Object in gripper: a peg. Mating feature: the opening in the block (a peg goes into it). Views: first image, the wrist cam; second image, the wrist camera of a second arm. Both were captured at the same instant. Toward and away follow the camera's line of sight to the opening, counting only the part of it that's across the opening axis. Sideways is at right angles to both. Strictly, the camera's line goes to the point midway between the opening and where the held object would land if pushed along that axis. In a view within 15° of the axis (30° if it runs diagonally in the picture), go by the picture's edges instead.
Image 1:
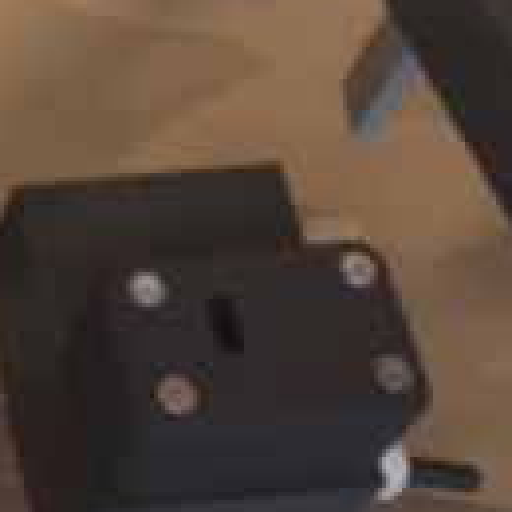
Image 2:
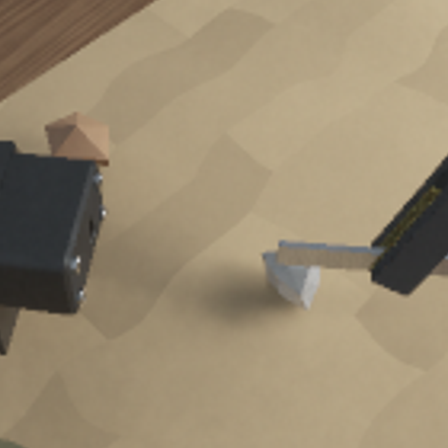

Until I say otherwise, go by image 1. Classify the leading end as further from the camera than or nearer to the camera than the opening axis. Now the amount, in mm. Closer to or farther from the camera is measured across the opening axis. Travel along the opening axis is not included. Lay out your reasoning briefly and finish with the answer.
Image 1: leading end at (355, 112), opening at (224, 322)
Image 2: leading end at (277, 252), opening at (92, 228)
Let g be the gap along the axis, d the offset away from image 1's camera, and s the offset to the right in image 1
s ≈ -0.9 mm
In image 1 it looks 28.5 mm out along the axis: 0.5 g + 0.87 d = 28.5
In image 2 it looks 53.3 mm out along the axis: 0.98 g + 0.03 d - 0.19 s = 53.3
Solving: g = 54.2 mm, d = 1.6 mm
Answer: Further, 1.6 mm
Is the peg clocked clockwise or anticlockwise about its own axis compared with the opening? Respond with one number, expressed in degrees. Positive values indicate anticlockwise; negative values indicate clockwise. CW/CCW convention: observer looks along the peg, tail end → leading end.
-9
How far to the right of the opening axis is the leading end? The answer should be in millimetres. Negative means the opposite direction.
-0.9
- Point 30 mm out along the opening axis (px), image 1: (292, 222)
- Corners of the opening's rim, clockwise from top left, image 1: (203, 295), (228, 293), (245, 349), (220, 351)
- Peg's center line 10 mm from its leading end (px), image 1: (385, 67)
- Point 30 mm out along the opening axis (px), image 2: (194, 239)
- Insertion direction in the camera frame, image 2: [-0.99, -0.08, 0.13]
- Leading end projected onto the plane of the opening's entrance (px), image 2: (92, 233)
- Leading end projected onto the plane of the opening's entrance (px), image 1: (224, 309)
